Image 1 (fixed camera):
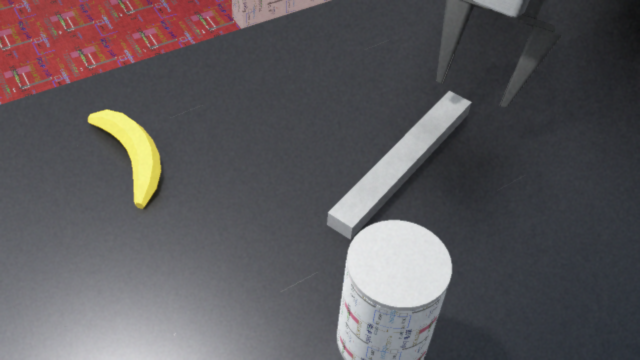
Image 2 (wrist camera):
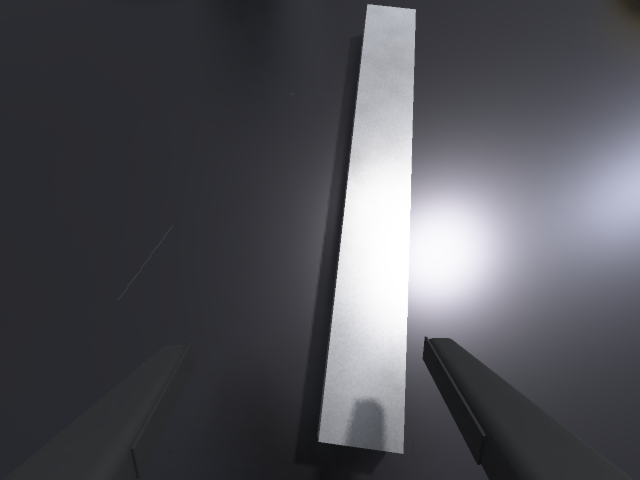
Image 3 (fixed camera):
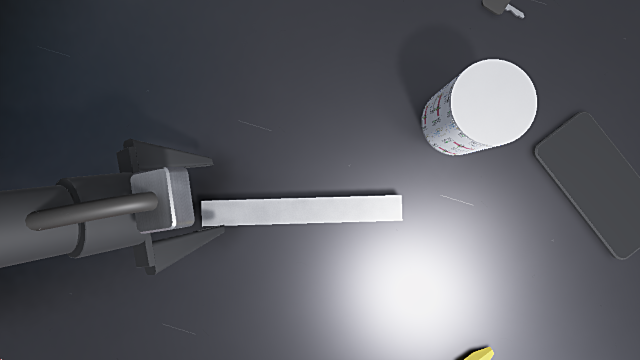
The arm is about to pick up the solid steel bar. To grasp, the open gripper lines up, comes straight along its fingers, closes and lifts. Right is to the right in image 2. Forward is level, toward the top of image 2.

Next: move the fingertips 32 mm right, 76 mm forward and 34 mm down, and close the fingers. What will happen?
It's held firmly, and lifts cleanly.

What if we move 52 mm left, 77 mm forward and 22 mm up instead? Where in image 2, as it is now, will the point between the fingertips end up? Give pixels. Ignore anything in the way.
[132, 62]

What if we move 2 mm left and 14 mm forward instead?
[303, 296]
